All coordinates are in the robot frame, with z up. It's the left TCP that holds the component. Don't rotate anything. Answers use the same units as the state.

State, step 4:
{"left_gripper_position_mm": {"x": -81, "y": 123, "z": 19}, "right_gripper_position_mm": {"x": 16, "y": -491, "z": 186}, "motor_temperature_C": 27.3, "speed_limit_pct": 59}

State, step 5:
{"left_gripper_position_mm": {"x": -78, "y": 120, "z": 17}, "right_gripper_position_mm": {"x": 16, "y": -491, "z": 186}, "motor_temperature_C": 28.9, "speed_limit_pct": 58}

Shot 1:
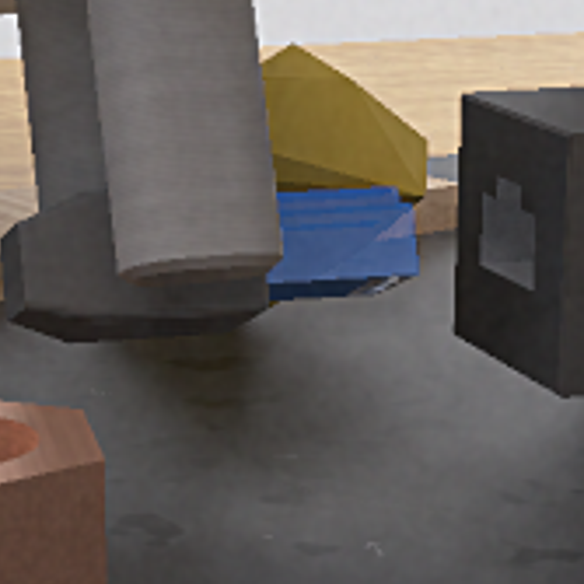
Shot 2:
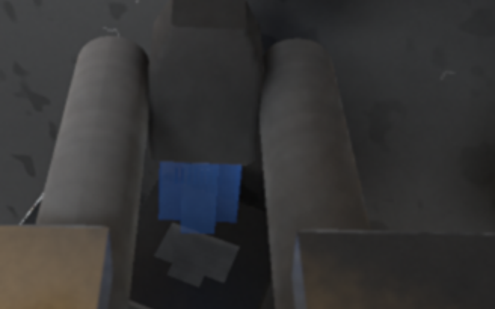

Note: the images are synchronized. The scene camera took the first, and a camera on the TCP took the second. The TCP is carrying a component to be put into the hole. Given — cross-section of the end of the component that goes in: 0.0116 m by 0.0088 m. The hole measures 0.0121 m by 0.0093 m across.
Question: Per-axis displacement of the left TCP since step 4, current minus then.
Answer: {"x": 3, "y": -3, "z": -2}
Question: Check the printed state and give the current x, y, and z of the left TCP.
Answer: {"x": -78, "y": 120, "z": 17}
